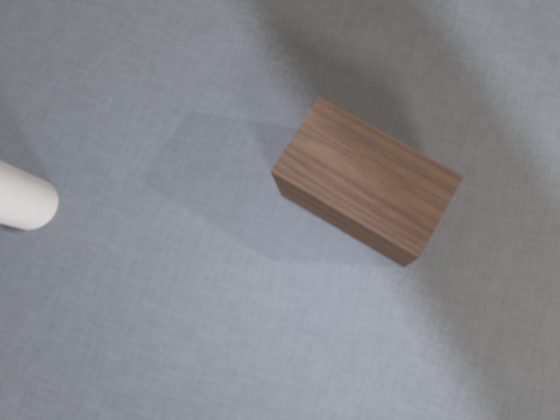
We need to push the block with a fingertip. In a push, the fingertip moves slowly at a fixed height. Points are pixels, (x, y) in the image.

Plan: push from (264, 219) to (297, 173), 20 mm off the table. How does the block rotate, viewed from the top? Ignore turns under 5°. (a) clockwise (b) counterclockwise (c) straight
a

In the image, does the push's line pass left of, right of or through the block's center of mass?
Left of it

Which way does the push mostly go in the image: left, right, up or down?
up
